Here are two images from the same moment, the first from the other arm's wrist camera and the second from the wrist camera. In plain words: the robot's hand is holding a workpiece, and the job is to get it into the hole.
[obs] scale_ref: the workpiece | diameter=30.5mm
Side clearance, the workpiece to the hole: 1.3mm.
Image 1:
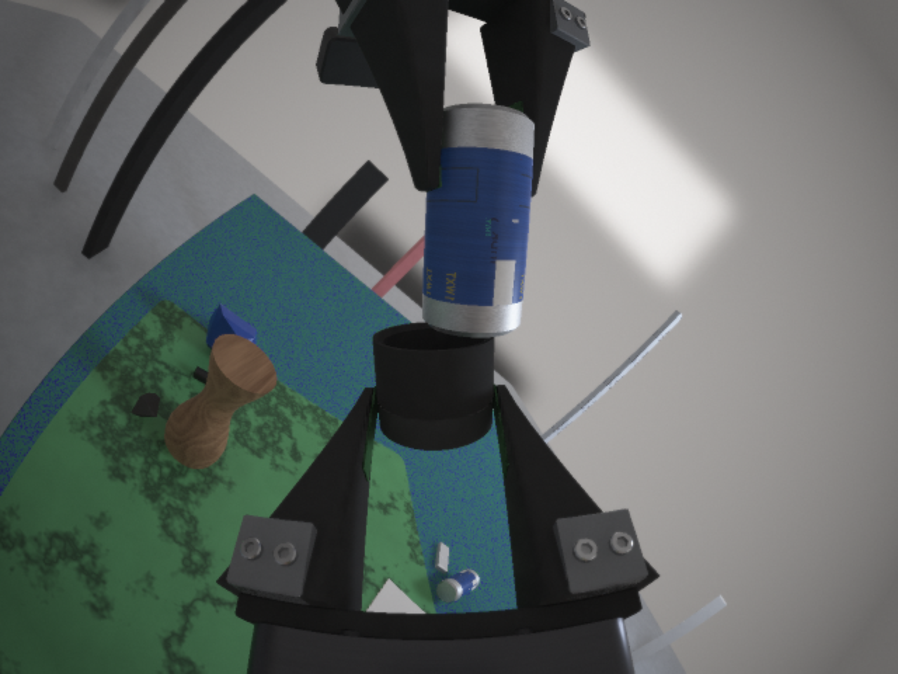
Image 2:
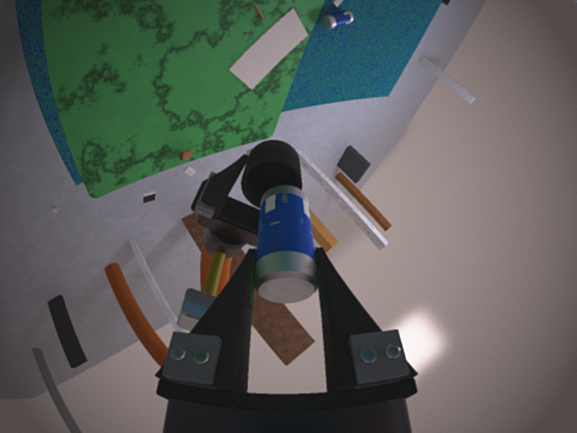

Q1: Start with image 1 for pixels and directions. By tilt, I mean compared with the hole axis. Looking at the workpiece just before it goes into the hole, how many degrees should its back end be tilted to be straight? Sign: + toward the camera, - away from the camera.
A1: -4°
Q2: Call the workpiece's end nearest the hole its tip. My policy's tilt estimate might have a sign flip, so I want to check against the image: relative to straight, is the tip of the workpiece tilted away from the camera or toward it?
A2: The tip is tilted away from the camera.
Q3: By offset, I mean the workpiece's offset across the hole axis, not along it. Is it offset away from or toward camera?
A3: Toward
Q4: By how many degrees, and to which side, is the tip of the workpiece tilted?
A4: 4° to the left
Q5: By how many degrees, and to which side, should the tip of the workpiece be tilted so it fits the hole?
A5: 4° to the right
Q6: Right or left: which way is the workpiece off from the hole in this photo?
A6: It's off to the right.
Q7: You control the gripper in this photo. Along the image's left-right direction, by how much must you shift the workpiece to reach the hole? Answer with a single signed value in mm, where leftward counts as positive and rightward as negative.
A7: +12.0 mm
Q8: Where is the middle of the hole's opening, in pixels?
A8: [433, 334]
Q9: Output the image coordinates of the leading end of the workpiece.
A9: [470, 324]
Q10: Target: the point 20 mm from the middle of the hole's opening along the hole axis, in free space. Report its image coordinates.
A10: [431, 272]
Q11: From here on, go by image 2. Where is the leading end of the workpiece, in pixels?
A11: [284, 202]
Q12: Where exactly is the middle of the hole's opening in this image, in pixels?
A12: [271, 186]
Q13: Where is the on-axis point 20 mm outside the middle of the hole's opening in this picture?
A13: [269, 204]
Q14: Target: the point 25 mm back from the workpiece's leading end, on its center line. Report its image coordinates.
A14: [285, 230]
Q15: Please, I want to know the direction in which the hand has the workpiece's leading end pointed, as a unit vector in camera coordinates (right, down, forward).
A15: [-0.03, -0.70, 0.71]
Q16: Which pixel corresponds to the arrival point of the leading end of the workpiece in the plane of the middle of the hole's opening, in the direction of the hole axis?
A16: [284, 198]
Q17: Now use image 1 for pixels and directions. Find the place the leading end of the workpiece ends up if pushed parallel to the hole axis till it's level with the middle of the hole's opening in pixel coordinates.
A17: [470, 336]
